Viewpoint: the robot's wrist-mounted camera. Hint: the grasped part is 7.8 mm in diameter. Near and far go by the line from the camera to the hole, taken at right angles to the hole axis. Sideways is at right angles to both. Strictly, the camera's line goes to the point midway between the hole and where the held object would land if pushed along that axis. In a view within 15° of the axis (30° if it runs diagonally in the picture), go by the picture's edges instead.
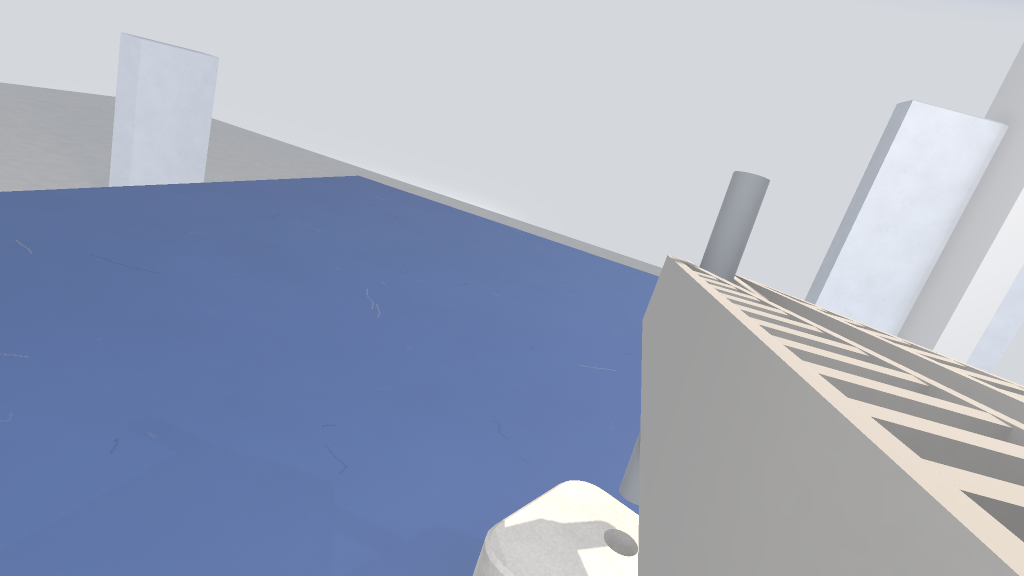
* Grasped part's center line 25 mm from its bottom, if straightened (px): (672,407)
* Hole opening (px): (620,542)
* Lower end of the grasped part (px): (634,496)
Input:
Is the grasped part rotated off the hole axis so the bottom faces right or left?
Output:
Right
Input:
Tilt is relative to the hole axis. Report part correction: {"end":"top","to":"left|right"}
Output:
{"end":"top","to":"right"}
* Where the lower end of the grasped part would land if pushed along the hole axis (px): (621,527)
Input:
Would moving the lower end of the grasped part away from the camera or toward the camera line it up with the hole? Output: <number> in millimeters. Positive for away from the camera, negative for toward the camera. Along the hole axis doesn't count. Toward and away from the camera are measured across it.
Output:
-5.3
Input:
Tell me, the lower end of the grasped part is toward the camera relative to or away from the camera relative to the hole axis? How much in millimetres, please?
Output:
5.3 mm away
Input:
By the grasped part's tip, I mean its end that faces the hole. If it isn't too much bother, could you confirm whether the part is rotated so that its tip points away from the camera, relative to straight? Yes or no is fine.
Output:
No
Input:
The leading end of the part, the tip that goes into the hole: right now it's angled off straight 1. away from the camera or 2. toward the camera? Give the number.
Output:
2
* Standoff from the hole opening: 9.4 mm
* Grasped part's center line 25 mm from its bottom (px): (669,401)
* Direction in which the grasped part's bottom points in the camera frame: [-0.29, 0.95, 0.15]
